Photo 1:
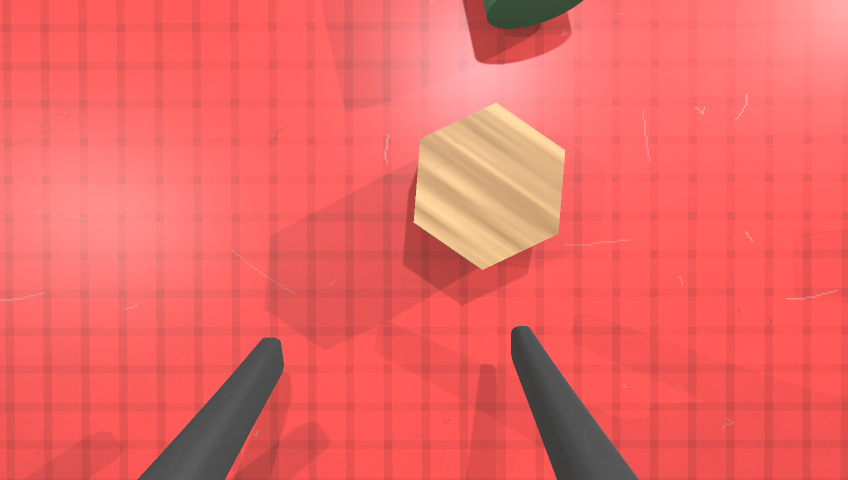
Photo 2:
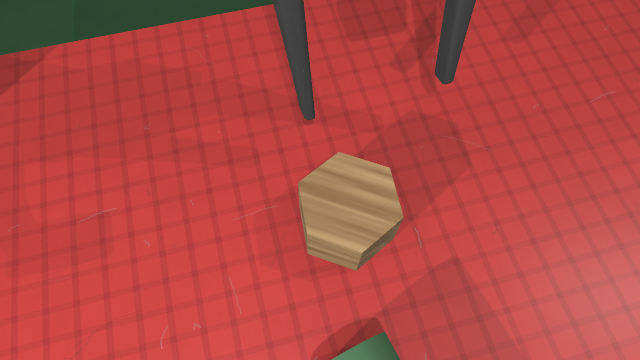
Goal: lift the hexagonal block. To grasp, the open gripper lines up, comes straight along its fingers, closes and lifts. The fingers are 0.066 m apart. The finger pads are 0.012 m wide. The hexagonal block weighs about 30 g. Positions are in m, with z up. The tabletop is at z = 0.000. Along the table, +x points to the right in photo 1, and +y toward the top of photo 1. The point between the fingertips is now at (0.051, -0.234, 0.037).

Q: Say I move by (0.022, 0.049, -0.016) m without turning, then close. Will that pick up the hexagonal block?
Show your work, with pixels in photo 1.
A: Open fingertips: (364, 187) and (570, 178)
Their height above the table: 0.021 m
Way in: clear.
The fingers overlap it by 0.011 m from their tips.
Width at the pads: 0.044 m
Once gripped, the pads press on it about 5° from head-on.
Weight: about 30 g
Center of mass: (483, 191)
The pads can hold that.
Answer: Yes

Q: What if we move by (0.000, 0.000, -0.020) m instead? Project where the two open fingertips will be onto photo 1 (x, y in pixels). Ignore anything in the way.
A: (301, 338) and (499, 329)

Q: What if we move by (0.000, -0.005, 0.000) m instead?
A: (282, 369) and (511, 359)
